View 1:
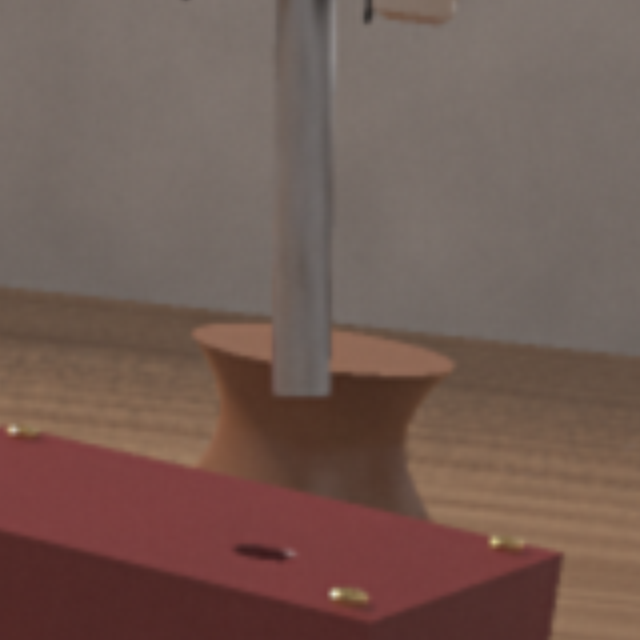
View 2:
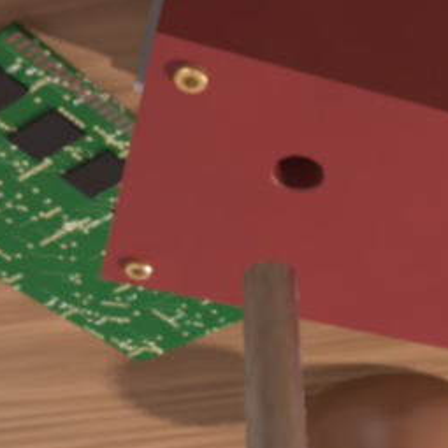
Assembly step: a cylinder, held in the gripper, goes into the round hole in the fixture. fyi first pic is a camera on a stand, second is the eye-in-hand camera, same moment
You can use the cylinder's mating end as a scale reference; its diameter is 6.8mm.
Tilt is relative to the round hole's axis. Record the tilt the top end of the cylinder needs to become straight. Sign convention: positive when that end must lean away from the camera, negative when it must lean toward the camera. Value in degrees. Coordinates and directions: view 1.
-2°

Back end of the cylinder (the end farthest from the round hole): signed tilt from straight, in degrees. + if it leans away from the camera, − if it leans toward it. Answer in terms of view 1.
2°

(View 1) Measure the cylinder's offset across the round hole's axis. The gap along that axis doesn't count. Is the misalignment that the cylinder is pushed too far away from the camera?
No

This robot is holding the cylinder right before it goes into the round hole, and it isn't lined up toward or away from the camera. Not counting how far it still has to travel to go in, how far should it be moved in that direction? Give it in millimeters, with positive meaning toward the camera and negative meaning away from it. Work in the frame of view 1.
-3 mm

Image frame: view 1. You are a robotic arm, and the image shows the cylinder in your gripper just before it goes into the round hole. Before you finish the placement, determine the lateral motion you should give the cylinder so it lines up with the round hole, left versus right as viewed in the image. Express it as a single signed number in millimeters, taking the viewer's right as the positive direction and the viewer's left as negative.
-2 mm

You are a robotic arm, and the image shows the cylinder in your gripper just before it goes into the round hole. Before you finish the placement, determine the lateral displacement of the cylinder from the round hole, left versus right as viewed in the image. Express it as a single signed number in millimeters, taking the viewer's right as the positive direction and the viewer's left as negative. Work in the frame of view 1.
+2 mm

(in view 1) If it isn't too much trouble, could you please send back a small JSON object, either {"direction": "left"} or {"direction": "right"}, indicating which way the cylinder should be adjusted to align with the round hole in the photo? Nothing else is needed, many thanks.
{"direction": "left"}

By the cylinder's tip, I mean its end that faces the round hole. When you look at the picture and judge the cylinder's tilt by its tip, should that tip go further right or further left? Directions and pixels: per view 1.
The tip should go further left.
